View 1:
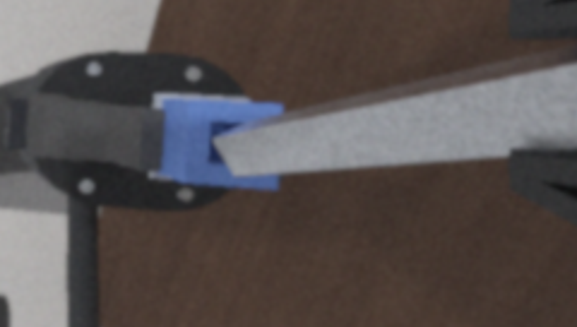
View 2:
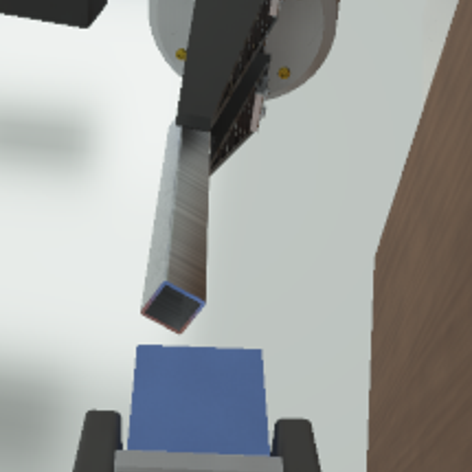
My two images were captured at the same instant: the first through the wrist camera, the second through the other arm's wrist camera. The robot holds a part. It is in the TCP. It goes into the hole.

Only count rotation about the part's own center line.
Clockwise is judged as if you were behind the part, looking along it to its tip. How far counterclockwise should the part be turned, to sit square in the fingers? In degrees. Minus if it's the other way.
-27
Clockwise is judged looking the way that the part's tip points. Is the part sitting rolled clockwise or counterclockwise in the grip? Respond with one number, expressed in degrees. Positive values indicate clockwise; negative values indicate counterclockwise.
-27
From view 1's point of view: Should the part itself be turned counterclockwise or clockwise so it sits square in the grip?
Clockwise
